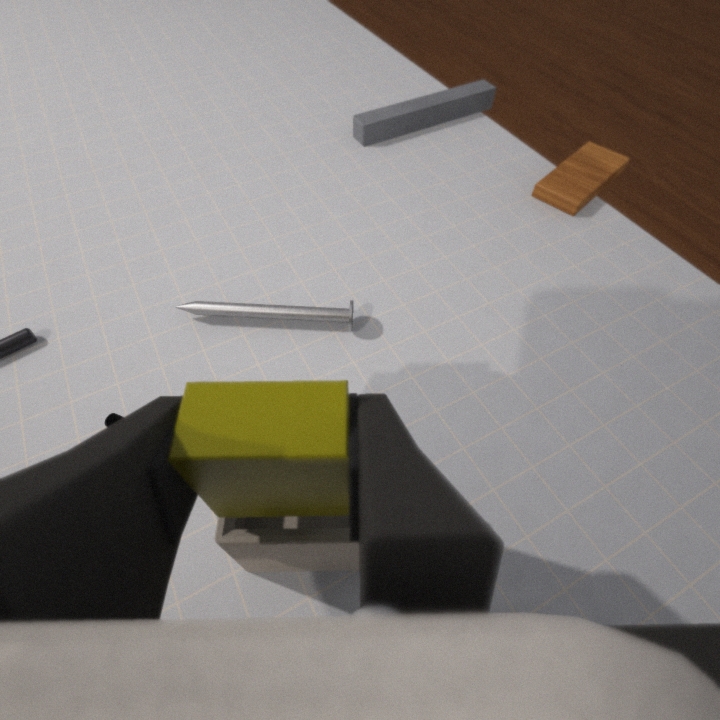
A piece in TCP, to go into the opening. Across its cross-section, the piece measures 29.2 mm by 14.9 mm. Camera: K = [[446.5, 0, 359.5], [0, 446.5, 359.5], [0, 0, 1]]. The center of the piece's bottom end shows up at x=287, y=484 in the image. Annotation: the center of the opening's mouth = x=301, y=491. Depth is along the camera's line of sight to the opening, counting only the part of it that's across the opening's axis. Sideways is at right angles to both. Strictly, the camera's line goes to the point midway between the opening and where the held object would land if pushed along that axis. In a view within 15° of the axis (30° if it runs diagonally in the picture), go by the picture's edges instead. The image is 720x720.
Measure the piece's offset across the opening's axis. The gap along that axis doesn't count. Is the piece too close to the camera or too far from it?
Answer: Too far

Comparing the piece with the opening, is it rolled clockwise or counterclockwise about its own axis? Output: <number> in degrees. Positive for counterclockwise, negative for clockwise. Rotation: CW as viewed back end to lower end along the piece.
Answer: 0.0

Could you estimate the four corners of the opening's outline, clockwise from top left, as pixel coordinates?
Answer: x=241, y=460, x=364, y=458, x=365, y=525, x=232, y=527

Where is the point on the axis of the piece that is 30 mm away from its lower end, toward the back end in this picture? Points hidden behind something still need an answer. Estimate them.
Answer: x=265, y=425

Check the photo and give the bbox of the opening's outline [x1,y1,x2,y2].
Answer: [232, 458, 365, 527]

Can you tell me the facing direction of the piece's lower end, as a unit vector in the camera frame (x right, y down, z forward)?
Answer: [-0.01, 0.57, 0.82]

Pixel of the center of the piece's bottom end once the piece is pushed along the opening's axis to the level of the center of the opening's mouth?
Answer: x=288, y=489

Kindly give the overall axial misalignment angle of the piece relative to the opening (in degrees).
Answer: 0.0°
